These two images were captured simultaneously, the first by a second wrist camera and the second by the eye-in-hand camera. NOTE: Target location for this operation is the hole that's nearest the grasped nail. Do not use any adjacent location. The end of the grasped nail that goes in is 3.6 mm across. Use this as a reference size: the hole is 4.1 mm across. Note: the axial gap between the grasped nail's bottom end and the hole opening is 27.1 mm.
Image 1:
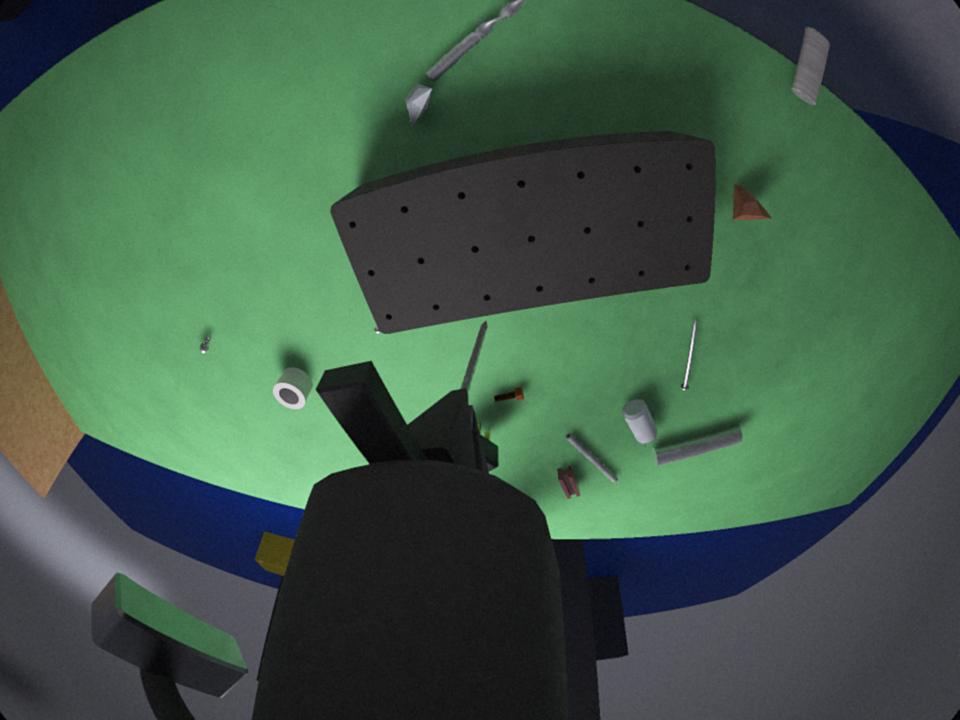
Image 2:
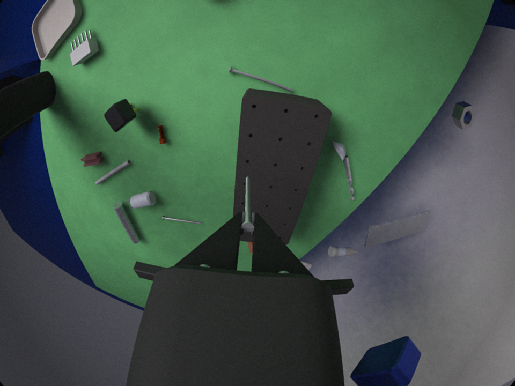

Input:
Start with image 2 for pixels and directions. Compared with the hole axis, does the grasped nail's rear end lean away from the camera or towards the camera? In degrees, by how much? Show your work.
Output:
If it were straight, the grasped nail would be seen about 34° from end-on
It's seen about 26° from end-on
Its rear end leans 34 - 26 = 8° towards the camera, so its tip points away from the camera
Answer: towards, 8°
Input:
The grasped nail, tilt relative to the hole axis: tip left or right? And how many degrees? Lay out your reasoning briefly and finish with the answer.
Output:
Tip at (247, 176)
50 mm back along its center line: (247, 206)
If it were straight, that would be at (243, 213)
The difference has a component of 3.1 px right
At about 1.37 px/mm, that's 3.1 / 1.37 = 2.3 mm
Its rear end leans asin(2.3 / 50) = 3° that way, so its tip points left
Answer: left, 3°
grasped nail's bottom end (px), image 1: (486, 320)
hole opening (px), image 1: (487, 297)
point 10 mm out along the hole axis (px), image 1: (486, 306)
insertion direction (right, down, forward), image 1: [0.03, -0.62, 0.78]
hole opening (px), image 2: (247, 161)
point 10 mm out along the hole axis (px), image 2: (247, 166)
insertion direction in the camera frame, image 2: [0.03, -0.62, 0.78]
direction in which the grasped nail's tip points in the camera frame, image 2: [-0.04, -0.51, 0.86]
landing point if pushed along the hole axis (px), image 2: (249, 161)
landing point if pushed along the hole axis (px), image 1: (486, 294)
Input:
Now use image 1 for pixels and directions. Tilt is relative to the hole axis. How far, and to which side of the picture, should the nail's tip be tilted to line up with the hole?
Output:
9° to the left
